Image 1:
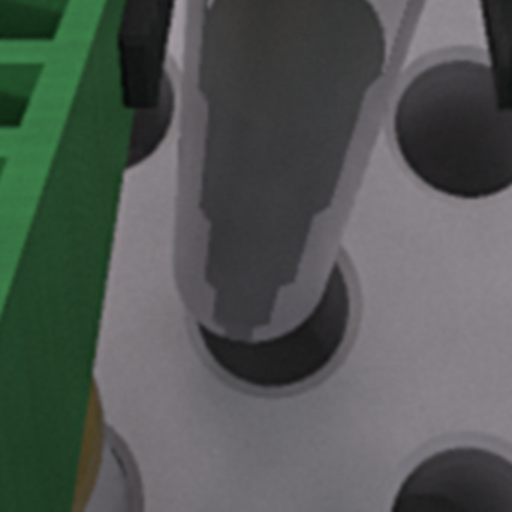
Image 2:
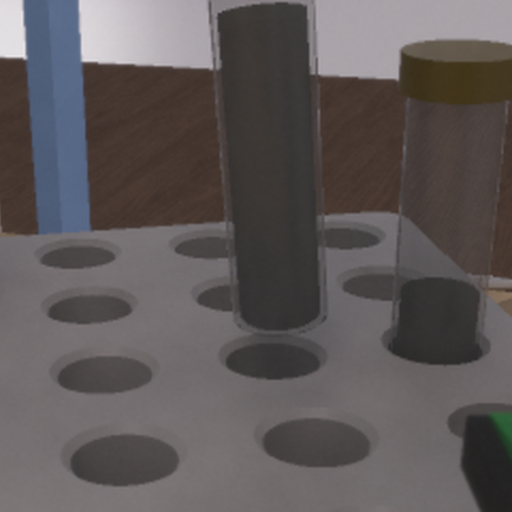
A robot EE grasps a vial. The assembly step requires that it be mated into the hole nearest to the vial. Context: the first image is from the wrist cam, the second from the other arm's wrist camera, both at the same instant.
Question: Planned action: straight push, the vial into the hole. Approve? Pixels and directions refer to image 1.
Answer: No. Swing the vial's top 3.5° left and 3.1° down in the image, pivoting on its tip. Shift the vial 4 mm right and 3 mm down in the image. Then guide it straight in.
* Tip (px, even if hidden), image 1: (250, 262)
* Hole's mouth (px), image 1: (273, 301)
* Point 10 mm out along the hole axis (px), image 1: (274, 285)
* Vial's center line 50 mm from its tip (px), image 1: (276, 128)
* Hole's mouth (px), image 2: (272, 355)
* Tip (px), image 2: (280, 318)
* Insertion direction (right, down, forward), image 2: [0.03, 0.90, 0.44]
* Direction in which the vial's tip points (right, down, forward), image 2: [0.11, 0.89, 0.45]
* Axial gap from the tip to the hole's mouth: 12 mm
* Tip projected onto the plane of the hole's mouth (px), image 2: (279, 362)
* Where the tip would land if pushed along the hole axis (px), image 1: (250, 282)
